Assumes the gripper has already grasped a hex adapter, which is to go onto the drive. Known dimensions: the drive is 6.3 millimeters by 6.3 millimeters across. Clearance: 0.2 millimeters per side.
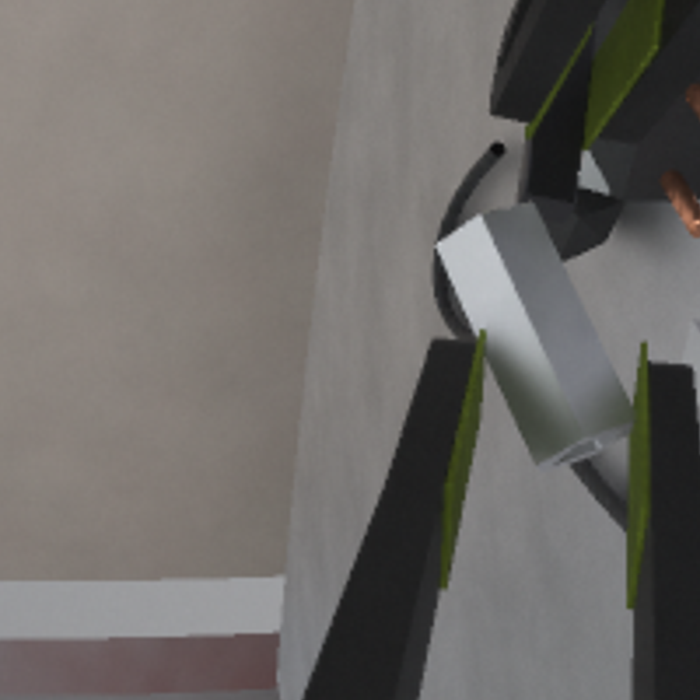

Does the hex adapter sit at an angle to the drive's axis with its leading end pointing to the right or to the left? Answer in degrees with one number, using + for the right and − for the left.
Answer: -31.0
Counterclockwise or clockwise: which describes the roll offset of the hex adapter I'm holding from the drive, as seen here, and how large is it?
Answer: Clockwise, 11.3°.
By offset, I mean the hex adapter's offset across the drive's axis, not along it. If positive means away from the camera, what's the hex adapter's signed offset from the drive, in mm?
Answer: -3.3 mm
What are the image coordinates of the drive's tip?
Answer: [544, 209]
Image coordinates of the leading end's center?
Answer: [487, 231]
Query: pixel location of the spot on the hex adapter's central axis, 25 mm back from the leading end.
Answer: [579, 426]
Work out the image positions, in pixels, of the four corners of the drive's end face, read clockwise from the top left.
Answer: [524, 193], [576, 204], [564, 223], [513, 213]
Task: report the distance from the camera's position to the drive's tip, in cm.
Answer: 15.7 cm
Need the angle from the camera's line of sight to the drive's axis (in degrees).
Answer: 66.1°
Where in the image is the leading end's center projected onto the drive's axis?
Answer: [539, 249]
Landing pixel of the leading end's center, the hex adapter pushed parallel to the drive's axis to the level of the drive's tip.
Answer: [493, 190]
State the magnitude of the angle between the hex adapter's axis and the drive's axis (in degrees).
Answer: 31.0°
